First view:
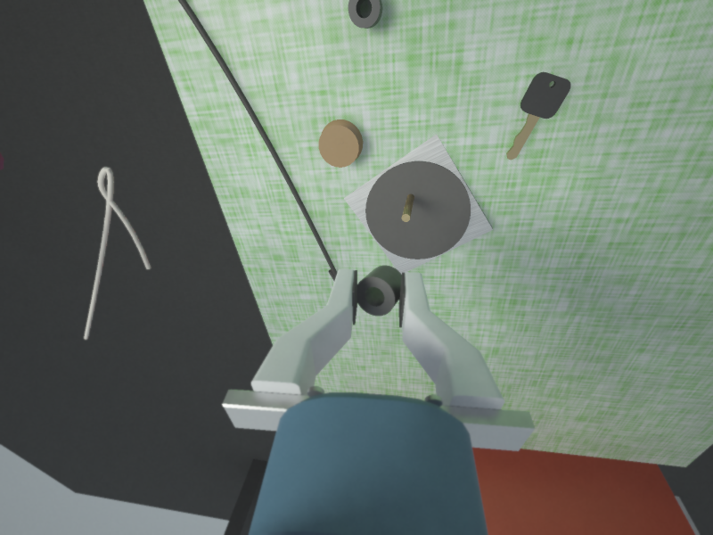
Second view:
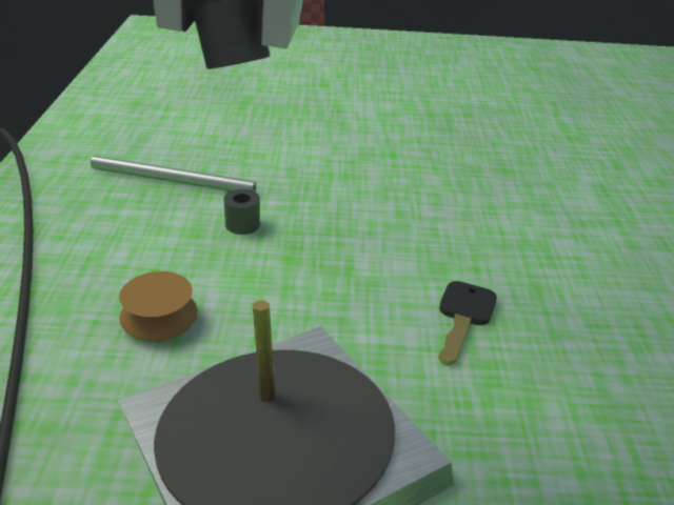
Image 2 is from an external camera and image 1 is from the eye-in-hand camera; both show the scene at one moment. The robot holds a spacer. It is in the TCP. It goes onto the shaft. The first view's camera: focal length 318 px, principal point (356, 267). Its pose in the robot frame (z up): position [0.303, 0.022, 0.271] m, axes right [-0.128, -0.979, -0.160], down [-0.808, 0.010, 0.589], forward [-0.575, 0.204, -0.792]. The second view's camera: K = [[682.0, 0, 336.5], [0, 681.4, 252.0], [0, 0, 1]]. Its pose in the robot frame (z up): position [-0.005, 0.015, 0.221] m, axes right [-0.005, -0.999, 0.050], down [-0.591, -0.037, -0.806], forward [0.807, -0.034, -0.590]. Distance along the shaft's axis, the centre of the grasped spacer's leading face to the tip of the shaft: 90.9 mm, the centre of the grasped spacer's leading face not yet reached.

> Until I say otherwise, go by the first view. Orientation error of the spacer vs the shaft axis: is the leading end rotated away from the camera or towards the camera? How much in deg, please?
away, 10°

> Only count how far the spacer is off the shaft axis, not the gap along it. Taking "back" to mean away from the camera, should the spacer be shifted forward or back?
back

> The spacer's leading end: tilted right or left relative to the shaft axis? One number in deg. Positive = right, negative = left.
13

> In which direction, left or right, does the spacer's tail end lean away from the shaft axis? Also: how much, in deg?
left, 13°
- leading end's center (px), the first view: (387, 283)
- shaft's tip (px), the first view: (405, 218)
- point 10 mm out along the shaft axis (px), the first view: (404, 223)
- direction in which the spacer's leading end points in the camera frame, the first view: [0.41, -0.31, 0.86]
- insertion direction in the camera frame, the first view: [0.22, -0.52, 0.83]
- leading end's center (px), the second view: (238, 63)
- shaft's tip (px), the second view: (261, 305)
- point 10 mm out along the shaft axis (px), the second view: (259, 283)
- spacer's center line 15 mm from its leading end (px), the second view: (227, 12)
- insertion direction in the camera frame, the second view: [0.00, 0.85, 0.52]
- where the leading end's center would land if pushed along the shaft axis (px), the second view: (257, 303)
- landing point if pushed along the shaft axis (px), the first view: (403, 216)

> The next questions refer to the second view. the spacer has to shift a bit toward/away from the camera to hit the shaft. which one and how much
toward, 2 mm

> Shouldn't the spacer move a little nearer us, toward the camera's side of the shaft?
Yes
